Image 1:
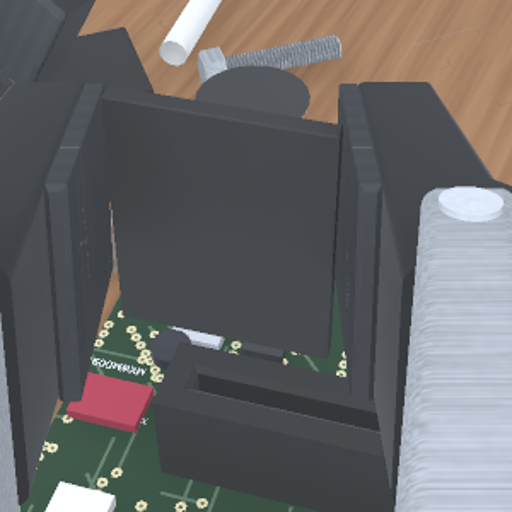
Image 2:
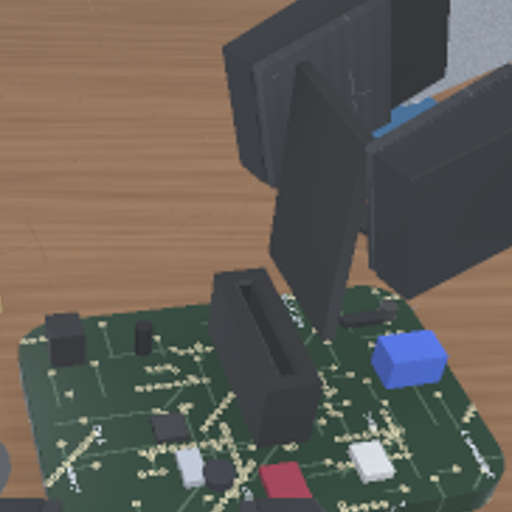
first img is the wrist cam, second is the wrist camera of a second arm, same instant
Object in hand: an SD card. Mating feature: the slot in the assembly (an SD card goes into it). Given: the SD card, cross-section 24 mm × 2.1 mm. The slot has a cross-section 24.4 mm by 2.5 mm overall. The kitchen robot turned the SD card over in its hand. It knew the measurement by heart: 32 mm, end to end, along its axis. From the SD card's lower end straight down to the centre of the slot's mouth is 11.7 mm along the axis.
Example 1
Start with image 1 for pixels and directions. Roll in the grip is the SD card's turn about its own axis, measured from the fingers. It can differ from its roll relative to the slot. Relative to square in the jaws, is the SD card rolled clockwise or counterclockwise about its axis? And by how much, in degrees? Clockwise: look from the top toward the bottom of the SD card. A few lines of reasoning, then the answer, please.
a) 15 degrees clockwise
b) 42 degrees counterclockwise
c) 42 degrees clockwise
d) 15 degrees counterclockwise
Across its bottom, its midline runs from [126, 310] to [328, 353]
Square in the fingers, that would run from [119, 331] to [331, 331]
So it's rolled about 15° clockwise
Final answer: a
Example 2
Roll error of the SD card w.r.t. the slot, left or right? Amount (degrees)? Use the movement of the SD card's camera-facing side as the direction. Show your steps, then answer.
Across its bottom, its midline runs from [126, 310] to [328, 353]
Matched to the slot, that would run from [127, 308] to [328, 355]
So it's rolled about 2° right
Final answer: Right, 2 degrees
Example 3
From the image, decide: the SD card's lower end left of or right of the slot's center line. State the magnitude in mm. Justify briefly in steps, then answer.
Bottom at [225, 331], slot at [290, 399]
Gap along the axis ≈ 11.7 mm
Pushed straight in, it lands at [230, 397]
Its miss has a component of 59.8 px left
Scale that way ≈ 8.37 px/mm
Offset = 59.8 / 8.37 = 7.1 mm
Final answer: Left, 7.1 mm
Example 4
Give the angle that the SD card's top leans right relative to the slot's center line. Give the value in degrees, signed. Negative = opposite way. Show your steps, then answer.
Bottom at [225, 331]
30 mm back along its center line: [220, 126]
If it were straight, that would be at [209, 123]
The difference has a component of 10.6 px right
At about 10.26 px/mm, that's 10.6 / 10.26 = 1.0 mm
Its top leans asin(1.0 / 30) = 2° that way, so its bottom points left
Final answer: 2
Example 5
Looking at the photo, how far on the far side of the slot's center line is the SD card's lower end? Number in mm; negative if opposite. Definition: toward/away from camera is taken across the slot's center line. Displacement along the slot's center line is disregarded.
0.6
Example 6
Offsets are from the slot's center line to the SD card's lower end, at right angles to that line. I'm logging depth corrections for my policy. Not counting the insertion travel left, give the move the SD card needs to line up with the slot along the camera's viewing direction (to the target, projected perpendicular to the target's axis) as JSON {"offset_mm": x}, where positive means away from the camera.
{"offset_mm": -0.6}
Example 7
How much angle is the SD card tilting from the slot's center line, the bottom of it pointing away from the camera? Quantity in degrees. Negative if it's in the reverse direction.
1
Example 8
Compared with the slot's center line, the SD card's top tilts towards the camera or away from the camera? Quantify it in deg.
Towards, 1 degree
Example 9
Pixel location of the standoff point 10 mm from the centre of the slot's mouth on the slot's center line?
[288, 342]
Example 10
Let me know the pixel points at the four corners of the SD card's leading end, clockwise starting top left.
[129, 303], [330, 346], [326, 360], [122, 317]
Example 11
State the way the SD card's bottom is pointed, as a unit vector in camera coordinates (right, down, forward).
[0.00, 0.80, 0.60]
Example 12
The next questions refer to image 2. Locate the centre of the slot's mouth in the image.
[266, 325]
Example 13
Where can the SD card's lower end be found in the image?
[299, 294]
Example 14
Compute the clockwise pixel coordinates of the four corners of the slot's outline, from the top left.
[238, 282], [251, 281], [295, 371], [281, 373]
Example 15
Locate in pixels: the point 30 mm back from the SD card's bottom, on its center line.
[333, 113]
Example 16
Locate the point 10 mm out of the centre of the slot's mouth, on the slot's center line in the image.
[274, 278]
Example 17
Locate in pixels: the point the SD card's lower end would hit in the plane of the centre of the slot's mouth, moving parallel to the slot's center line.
[288, 350]
